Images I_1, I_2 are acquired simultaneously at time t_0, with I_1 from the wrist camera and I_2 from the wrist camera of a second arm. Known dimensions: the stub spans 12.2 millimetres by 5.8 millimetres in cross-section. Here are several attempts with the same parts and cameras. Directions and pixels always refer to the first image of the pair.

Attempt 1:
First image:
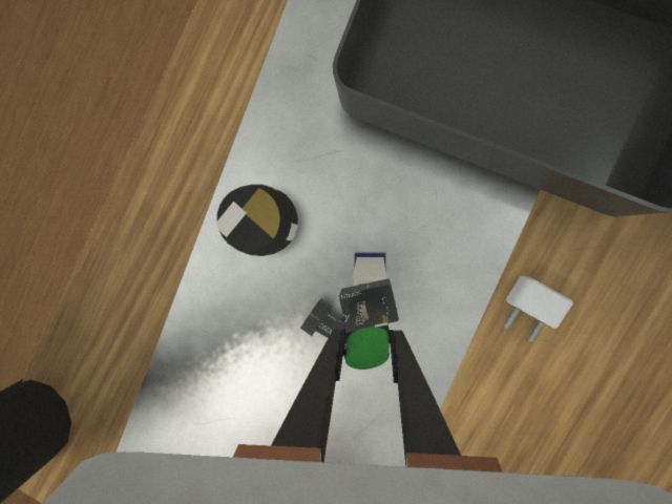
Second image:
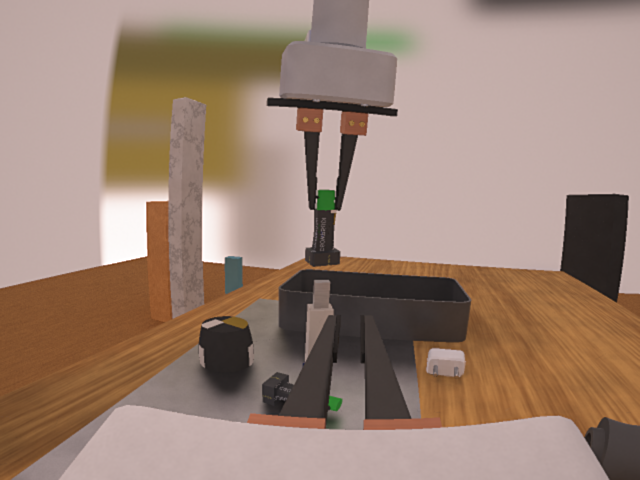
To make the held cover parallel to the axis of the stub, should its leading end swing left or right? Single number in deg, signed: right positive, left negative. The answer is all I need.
0
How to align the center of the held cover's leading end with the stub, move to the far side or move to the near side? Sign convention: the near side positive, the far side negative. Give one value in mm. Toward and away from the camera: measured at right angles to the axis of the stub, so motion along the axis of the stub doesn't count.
-4.7
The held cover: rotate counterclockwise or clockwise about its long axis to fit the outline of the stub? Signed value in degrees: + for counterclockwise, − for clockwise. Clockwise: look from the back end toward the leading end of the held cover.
-13
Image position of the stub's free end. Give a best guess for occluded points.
(369,300)

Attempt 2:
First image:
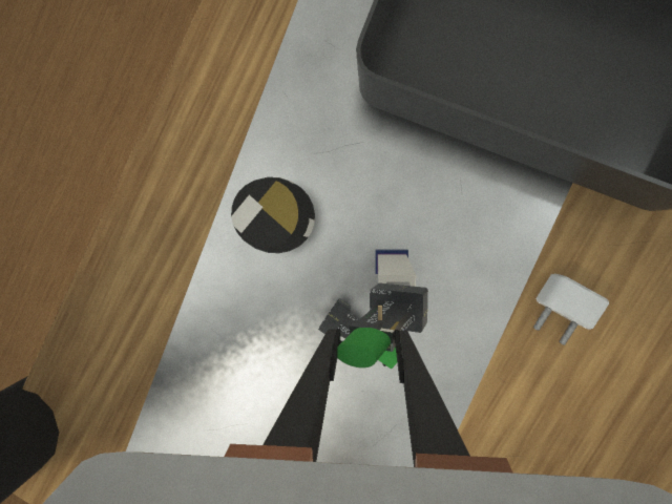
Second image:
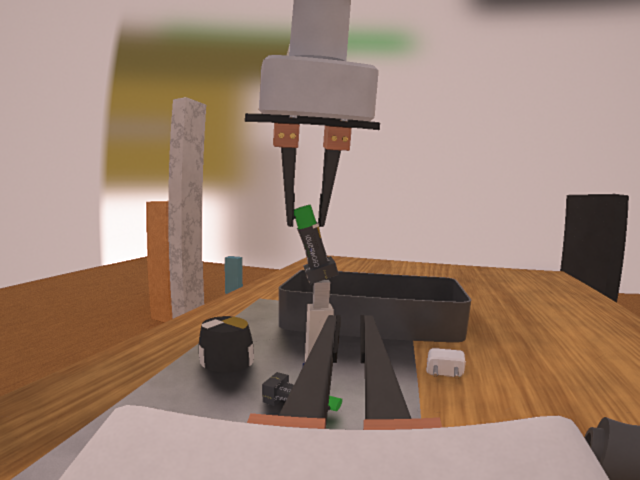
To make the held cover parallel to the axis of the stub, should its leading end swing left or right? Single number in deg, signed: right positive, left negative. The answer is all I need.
-19
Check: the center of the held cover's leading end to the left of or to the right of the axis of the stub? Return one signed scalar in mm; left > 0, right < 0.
-0.1
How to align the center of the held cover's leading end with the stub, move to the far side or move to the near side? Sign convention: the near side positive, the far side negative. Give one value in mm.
0.0
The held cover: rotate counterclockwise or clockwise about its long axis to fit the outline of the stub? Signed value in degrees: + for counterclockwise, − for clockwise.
0
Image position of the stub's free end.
(400,299)

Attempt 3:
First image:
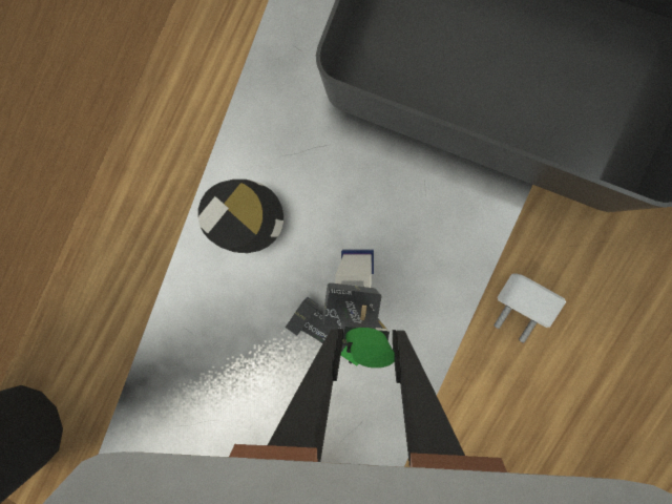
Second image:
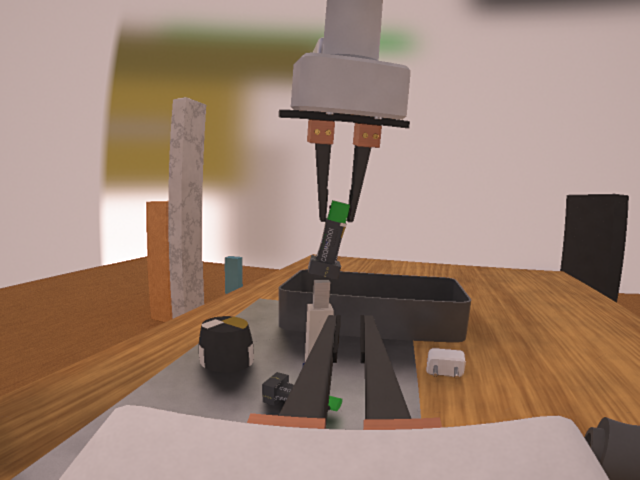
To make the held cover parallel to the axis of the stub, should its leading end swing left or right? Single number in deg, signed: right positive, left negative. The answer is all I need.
11
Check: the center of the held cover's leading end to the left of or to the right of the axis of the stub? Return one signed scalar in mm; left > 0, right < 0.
0.0
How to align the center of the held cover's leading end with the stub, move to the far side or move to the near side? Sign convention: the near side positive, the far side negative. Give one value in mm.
0.0
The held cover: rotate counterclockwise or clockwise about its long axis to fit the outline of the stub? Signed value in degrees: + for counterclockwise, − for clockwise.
10
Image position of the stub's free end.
(350,298)

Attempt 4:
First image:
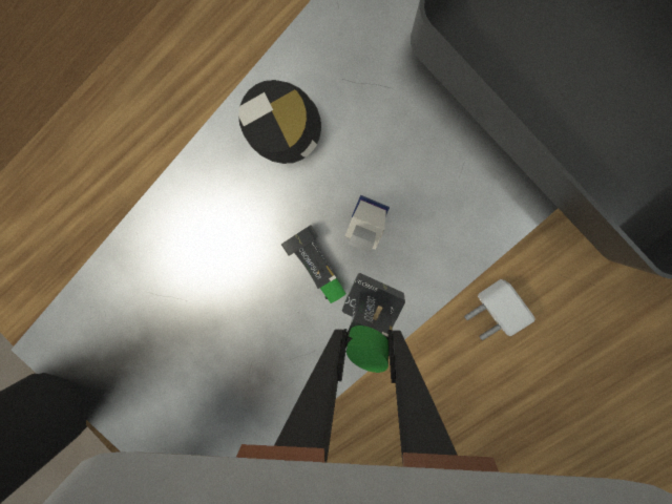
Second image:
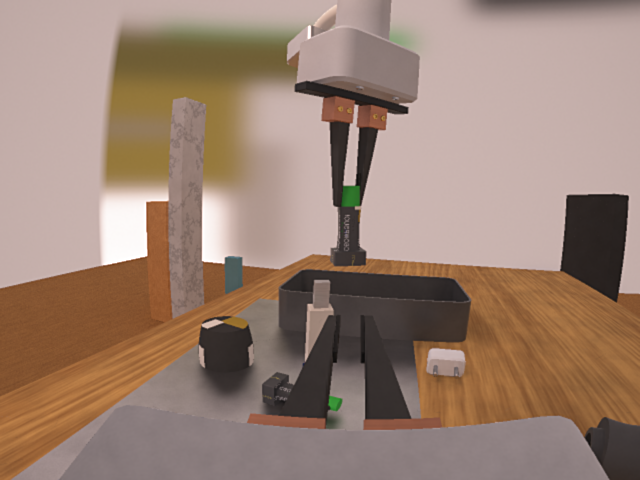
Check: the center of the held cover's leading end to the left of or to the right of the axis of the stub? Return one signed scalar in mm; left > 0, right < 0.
-11.1
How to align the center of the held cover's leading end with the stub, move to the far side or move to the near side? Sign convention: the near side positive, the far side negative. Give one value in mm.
19.3
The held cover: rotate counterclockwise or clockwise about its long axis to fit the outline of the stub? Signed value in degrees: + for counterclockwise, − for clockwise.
1
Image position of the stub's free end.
(361,243)

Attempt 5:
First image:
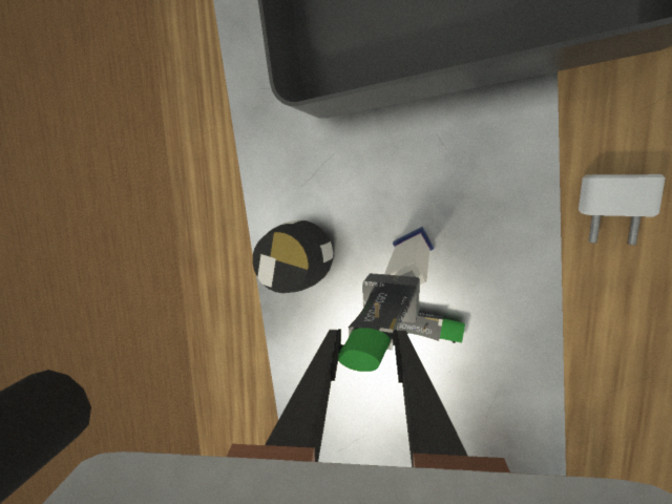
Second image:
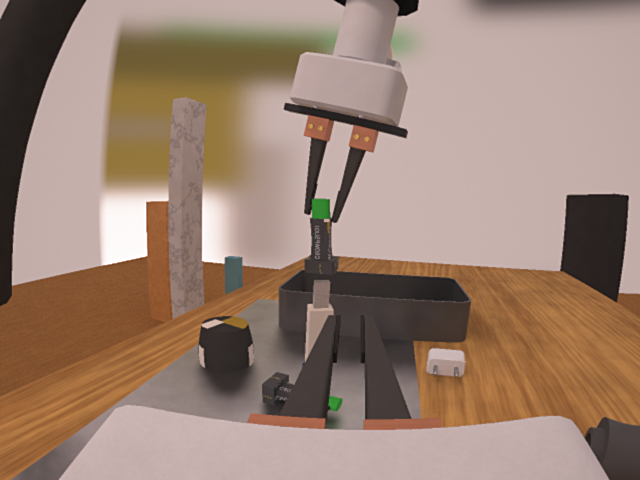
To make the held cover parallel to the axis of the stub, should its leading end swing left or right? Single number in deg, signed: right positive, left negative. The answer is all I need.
-5
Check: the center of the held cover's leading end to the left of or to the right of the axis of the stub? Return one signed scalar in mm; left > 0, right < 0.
3.5
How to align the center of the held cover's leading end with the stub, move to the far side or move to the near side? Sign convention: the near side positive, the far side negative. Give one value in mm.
-4.4
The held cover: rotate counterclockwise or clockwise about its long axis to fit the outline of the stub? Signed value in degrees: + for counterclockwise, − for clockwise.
30
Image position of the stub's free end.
(400,296)
